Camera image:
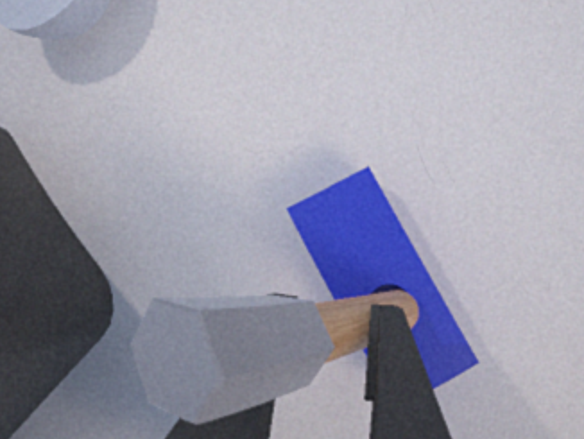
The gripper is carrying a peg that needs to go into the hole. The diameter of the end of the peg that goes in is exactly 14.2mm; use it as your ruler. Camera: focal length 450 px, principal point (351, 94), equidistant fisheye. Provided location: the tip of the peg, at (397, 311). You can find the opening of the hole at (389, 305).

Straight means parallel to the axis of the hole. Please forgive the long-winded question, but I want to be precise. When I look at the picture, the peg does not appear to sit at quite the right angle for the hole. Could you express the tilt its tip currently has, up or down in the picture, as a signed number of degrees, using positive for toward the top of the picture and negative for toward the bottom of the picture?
-3°

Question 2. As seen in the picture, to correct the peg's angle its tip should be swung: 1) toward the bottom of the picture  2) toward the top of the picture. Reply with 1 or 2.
2

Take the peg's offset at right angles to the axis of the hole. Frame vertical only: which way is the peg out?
Toward the bottom

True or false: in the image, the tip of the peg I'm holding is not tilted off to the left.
True

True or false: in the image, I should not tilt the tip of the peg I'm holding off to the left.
False

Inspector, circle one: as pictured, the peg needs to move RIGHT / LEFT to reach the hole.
Left

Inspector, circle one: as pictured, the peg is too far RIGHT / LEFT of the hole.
Right
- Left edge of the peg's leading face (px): (377, 311)
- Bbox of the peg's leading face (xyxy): [377, 290, 418, 332]
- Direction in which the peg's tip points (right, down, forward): [0.43, 0.33, 0.84]

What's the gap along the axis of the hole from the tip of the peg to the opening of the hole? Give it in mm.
Can't tell exactly from nearly end-on: about 0 to 16 mm. A look from the side would settle it.
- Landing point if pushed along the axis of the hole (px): (396, 310)
